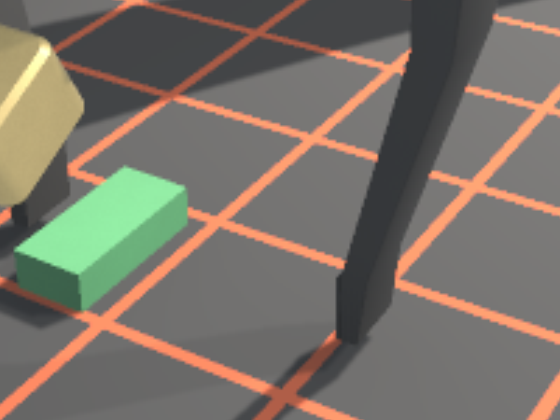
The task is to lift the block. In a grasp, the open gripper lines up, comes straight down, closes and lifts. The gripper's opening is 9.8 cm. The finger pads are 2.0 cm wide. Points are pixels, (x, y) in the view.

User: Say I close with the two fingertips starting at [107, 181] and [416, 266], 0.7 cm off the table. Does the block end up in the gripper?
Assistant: No
